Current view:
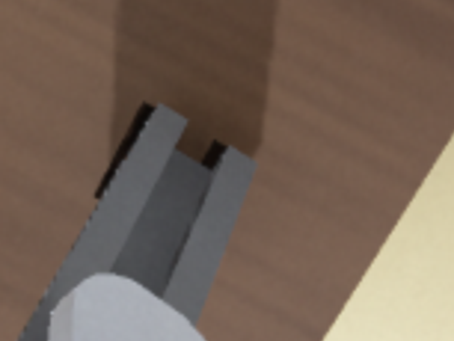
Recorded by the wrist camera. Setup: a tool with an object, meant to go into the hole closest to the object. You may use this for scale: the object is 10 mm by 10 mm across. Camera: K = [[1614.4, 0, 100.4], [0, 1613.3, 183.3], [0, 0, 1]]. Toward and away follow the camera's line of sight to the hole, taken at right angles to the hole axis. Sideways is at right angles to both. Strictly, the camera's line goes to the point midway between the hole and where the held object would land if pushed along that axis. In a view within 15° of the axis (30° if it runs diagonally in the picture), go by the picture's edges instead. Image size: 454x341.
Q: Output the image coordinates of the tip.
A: (180, 177)

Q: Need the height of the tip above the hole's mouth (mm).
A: 1.3 mm

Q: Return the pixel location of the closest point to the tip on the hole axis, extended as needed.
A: (166, 183)

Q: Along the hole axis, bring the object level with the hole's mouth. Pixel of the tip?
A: (182, 171)

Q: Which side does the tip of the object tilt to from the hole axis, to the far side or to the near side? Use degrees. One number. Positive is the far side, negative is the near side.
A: 0

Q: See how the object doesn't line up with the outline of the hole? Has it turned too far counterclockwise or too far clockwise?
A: clockwise

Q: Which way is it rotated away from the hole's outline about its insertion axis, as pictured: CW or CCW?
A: CW

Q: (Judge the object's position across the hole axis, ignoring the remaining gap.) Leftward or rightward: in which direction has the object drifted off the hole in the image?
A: Rightward

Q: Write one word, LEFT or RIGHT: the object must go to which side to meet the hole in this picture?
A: LEFT

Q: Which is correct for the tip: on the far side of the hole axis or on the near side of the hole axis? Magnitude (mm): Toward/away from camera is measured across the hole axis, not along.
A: Near side, 1.1 mm

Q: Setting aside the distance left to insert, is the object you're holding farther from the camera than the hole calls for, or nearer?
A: Nearer
